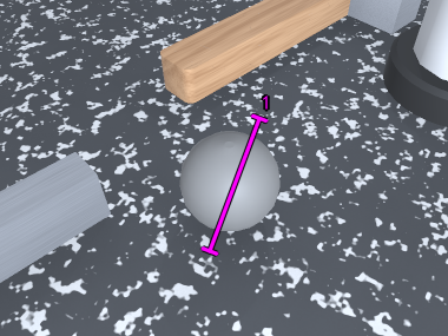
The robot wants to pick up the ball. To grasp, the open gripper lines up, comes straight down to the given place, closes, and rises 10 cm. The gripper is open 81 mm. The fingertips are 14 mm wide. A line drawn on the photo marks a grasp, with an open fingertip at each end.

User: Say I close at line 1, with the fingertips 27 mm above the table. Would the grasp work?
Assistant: Yes
